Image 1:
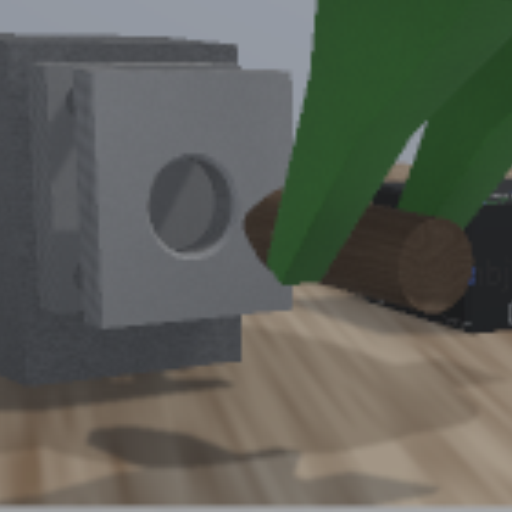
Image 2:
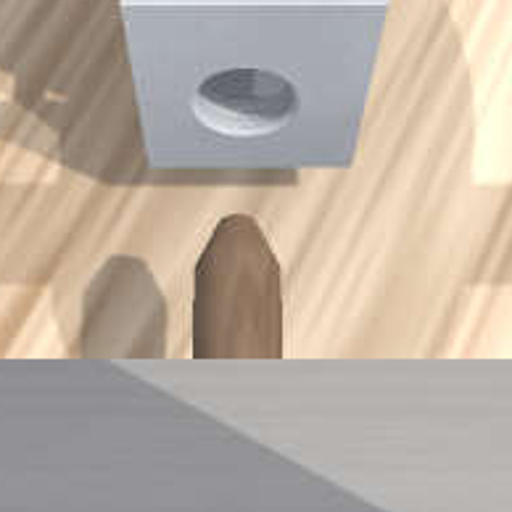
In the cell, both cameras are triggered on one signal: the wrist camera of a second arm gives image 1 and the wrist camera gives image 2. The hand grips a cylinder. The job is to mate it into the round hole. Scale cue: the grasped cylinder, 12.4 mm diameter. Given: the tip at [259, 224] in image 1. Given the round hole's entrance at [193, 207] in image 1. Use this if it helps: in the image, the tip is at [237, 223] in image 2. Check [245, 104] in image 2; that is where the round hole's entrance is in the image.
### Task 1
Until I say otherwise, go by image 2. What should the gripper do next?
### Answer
Shift the cylinder 1.2 mm right. Then slide it straight in.

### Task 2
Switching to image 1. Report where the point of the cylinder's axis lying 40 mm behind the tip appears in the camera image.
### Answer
[426, 263]

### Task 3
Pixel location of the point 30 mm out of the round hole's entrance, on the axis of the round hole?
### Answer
[304, 232]

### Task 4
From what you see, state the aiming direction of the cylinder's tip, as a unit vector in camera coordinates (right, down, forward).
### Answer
[-0.68, -0.27, 0.68]

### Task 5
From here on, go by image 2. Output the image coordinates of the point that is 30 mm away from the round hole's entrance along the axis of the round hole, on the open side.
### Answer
[245, 286]

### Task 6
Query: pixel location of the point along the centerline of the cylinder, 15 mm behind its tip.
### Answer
[237, 320]

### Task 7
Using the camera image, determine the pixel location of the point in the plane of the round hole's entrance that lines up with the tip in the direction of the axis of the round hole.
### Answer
[237, 104]

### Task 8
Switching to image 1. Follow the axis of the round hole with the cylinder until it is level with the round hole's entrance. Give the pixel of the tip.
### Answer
[187, 207]
